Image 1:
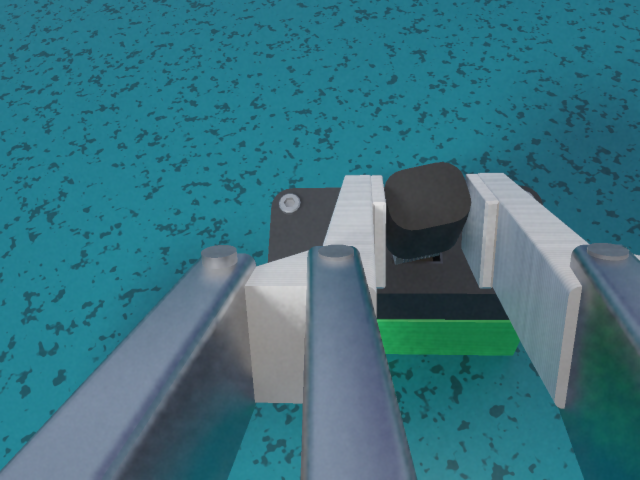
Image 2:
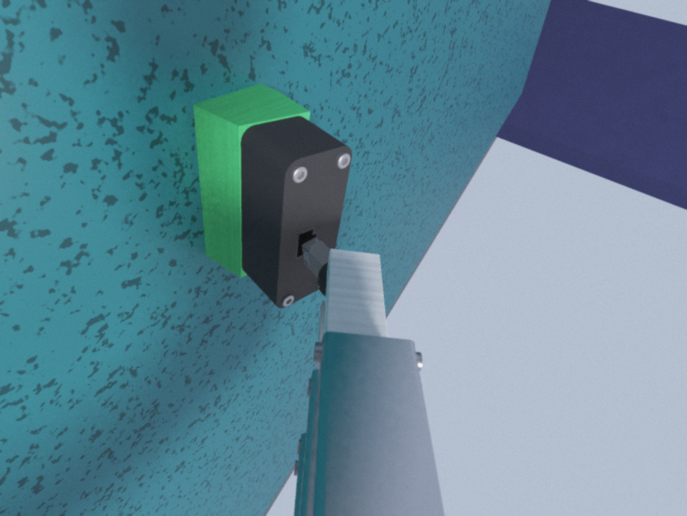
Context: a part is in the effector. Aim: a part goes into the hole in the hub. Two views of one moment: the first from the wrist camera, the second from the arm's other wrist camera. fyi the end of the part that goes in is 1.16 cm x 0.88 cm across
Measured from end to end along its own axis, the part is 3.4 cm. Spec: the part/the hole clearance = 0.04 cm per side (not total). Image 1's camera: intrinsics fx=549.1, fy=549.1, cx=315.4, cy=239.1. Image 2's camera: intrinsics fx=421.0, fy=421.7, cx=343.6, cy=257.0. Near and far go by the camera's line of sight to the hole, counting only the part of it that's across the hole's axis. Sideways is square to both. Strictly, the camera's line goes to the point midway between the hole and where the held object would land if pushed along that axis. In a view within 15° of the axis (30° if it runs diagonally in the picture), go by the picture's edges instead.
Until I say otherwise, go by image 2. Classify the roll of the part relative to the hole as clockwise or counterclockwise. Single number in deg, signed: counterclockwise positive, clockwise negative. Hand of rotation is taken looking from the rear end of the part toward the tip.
13

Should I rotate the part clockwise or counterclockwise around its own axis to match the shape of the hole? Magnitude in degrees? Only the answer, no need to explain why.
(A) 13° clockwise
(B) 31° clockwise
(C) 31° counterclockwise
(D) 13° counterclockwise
A

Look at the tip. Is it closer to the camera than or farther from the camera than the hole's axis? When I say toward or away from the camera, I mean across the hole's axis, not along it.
Closer
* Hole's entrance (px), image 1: (416, 248)
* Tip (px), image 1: (413, 248)
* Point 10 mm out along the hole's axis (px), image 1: (420, 234)
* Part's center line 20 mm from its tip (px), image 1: (420, 220)
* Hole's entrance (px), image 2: (304, 243)
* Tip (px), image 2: (309, 250)
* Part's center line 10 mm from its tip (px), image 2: (324, 265)
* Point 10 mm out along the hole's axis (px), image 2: (320, 257)
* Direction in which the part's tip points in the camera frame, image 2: [-0.63, -0.58, 0.52]
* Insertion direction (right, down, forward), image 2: [-0.66, -0.57, 0.49]
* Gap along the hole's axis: 6 mm
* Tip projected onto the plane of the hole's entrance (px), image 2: (300, 242)
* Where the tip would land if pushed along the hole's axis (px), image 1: (411, 256)
